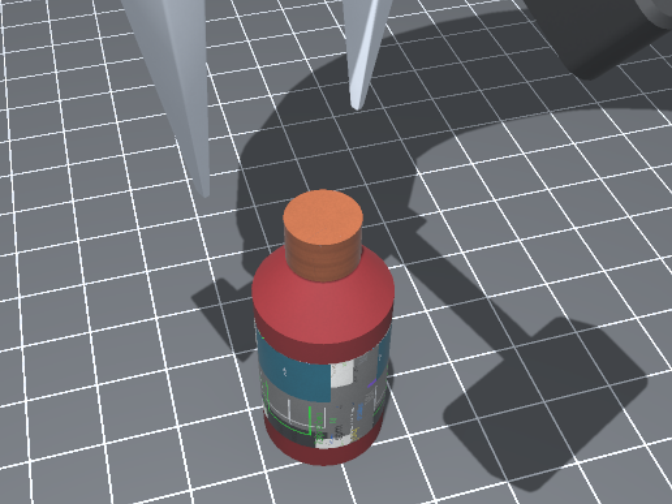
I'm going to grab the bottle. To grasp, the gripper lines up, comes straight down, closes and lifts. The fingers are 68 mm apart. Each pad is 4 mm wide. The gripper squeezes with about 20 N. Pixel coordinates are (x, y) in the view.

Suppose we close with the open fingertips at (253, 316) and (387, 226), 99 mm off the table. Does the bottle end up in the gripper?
Yes.
